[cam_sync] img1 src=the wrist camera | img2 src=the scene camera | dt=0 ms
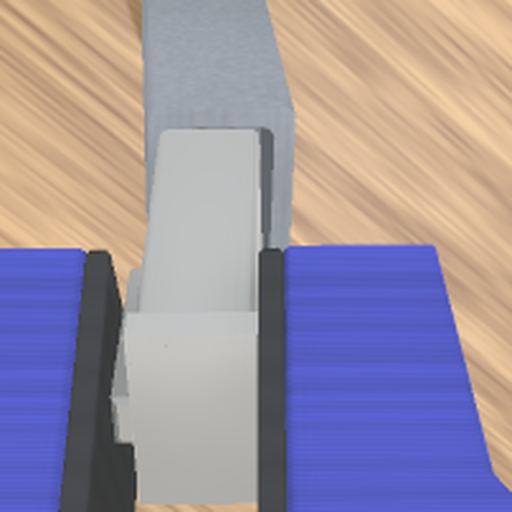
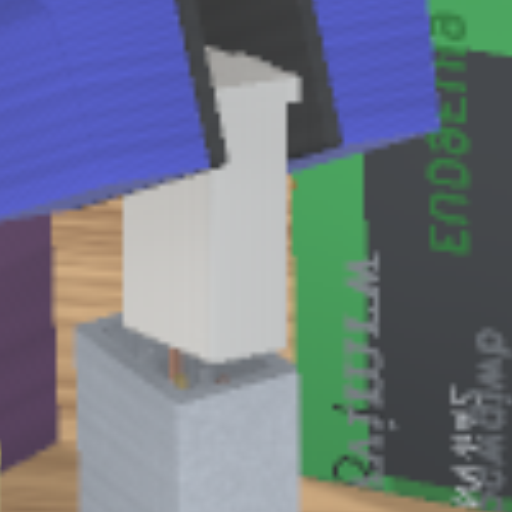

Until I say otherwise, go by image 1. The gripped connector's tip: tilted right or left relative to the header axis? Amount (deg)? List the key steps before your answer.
Tip at x=212, y=195
20 mm back along its center line: x=197, y=398
If it were straight, that would be at x=232, y=366
The difference has a component of 38.1 px left
At about 15.93 px/mm, that's 38.1 / 15.93 = 2.4 mm
Its back end leans asin(2.4 / 20) = 7° that way, so its tip points right
Answer: right, 7°

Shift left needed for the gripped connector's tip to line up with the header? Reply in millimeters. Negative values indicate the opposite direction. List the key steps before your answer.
Tip at x=212, y=195, header at x=220, y=204
Gap along the axis ≈ 1.2 mm
Pushed straight in, it lands at x=211, y=187
Its miss has a component of 7.3 px left
Scale that way ≈ 12.77 px/mm
Offset = 7.3 / 12.77 = 0.6 mm
Answer: -0.6

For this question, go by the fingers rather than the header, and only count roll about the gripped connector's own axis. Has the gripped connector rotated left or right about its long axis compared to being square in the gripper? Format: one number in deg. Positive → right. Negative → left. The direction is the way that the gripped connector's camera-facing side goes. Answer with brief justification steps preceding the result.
Across its tip, its midline runs from x=163, y=196 to x=260, y=195
Square in the fingers, that would run from x=163, y=196 to x=260, y=195
So it's rolled about 0°
Answer: 0

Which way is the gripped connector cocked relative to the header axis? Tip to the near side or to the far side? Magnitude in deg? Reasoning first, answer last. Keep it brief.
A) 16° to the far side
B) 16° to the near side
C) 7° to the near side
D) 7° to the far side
Tip at x=212, y=195
20 mm back along its center line: x=197, y=398
If it were straight, that would be at x=232, y=366
The difference has a component of 30.0 px to the far side
At about 12.96 px/mm, that's 30.0 / 12.96 = 2.3 mm
Its back end leans asin(2.3 / 20) = 7° that way, so its tip points to the near side
Answer: C

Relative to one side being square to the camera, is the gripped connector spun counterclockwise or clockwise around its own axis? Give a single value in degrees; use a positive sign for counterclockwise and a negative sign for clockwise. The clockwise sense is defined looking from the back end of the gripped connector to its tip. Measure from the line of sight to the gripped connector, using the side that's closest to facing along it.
+5

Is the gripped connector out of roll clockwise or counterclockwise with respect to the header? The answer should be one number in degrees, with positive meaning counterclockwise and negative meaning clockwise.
+3

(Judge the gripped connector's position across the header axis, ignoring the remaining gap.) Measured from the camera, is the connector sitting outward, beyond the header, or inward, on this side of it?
Inward

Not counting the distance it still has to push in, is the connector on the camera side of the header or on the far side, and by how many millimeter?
On the camera side, 1.7 mm.
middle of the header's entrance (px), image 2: x=185, y=347
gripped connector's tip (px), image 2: x=203, y=338
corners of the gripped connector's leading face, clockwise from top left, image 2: x=118, y=327, x=196, y=312, x=290, y=350, x=210, y=366
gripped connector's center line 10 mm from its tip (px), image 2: x=203, y=214
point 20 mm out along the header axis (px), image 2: x=179, y=113
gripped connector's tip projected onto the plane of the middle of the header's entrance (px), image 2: x=203, y=353

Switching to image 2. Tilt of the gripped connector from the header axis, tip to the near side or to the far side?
near side
